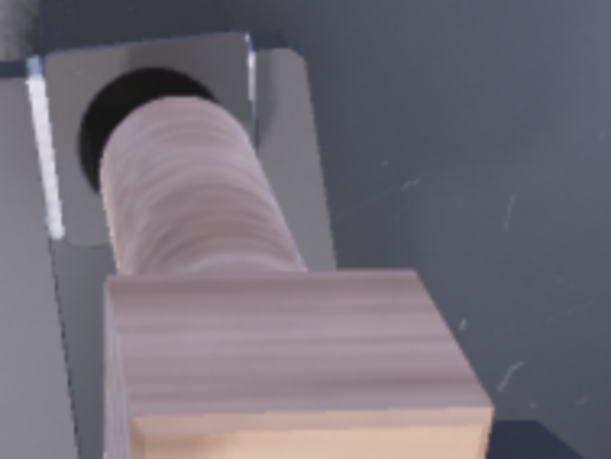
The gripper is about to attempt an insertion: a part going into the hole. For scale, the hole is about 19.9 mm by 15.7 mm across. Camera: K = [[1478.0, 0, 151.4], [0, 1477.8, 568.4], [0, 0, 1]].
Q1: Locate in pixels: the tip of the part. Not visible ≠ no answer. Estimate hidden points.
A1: [176, 170]

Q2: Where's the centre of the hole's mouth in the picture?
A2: [153, 145]

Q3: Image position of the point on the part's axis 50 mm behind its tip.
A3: [233, 352]

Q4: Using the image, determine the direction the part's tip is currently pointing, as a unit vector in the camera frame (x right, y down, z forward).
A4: [-0.10, -0.58, 0.81]

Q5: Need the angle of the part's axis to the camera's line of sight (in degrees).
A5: 22°

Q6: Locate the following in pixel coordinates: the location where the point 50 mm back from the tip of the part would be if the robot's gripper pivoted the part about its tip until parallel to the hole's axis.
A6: [226, 333]

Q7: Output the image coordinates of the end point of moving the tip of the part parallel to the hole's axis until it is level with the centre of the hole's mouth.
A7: [168, 144]

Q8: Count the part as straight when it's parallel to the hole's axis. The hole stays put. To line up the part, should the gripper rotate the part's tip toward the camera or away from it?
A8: Rotate the tip 3° away from the camera.

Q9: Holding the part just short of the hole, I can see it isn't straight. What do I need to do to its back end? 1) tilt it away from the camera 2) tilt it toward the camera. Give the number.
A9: 2

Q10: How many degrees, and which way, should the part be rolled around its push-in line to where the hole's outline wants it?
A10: 6° counterclockwise.

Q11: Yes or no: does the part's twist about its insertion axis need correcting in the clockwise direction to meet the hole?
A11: No

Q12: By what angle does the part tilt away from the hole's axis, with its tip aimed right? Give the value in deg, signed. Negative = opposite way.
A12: 0
